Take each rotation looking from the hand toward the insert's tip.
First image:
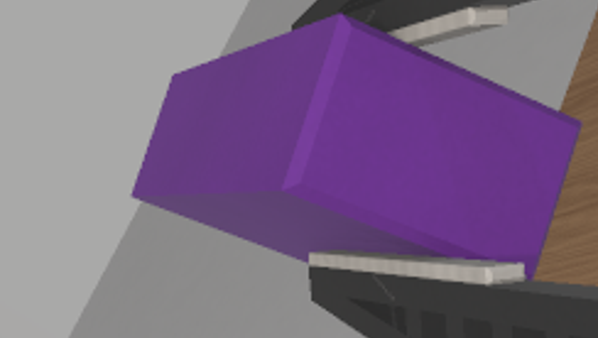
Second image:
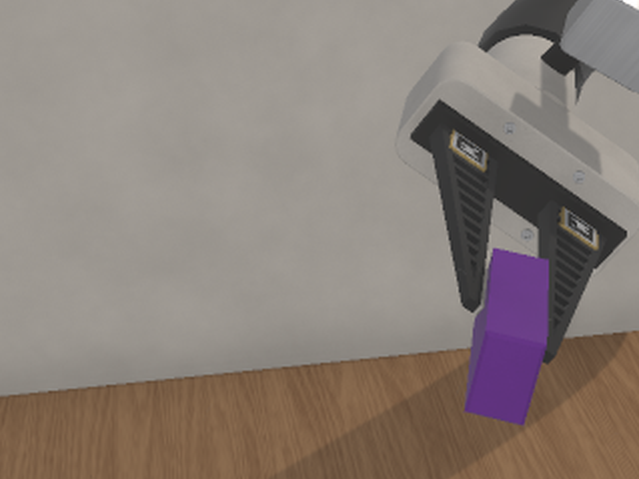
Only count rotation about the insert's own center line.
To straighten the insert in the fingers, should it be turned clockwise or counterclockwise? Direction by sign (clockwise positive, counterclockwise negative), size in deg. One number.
-24

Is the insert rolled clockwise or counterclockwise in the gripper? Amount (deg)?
clockwise, 24 deg
